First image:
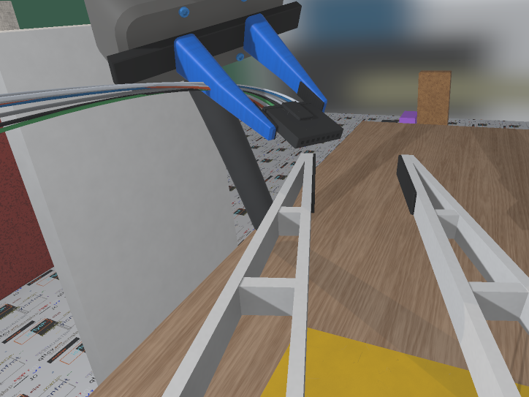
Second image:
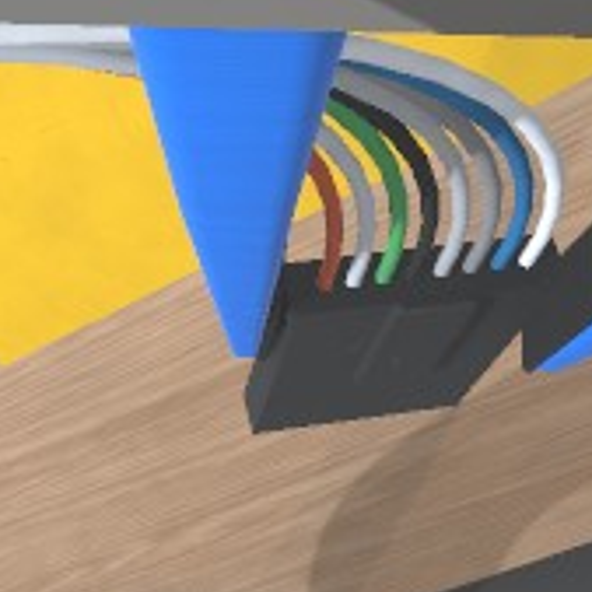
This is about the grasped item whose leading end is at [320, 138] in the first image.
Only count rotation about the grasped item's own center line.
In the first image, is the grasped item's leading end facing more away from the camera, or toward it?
toward

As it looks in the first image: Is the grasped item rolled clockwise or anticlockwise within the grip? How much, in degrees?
clockwise, 14°

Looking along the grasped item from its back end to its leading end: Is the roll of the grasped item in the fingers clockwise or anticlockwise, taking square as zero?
anticlockwise
